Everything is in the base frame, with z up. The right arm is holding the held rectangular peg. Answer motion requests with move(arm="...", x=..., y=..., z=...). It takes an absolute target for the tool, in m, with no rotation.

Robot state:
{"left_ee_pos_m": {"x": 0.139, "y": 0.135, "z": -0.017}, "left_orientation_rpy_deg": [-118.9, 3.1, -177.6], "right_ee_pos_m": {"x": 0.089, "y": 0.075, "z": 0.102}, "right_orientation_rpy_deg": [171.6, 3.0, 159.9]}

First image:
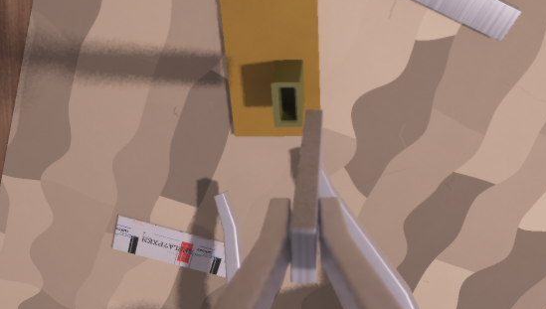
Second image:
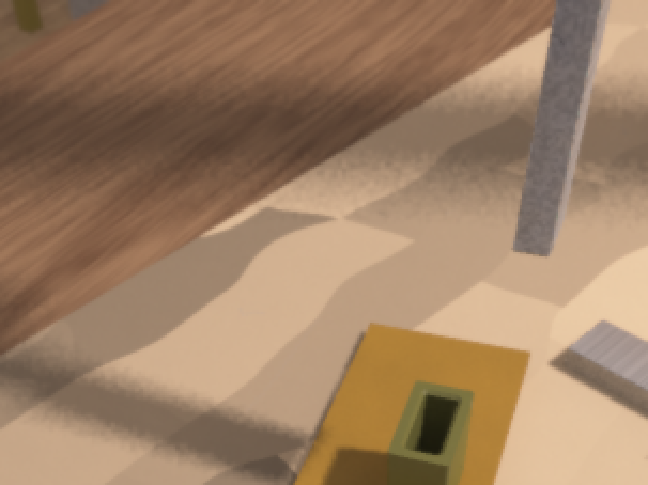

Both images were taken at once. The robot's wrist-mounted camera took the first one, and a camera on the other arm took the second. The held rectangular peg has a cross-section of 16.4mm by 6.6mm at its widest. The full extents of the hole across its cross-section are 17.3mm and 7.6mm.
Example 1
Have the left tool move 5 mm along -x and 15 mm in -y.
move(arm="left", x=0.134, y=0.120, z=-0.017)
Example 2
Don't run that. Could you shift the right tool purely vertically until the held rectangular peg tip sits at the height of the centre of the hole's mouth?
move(arm="right", x=0.089, y=0.075, z=0.062)
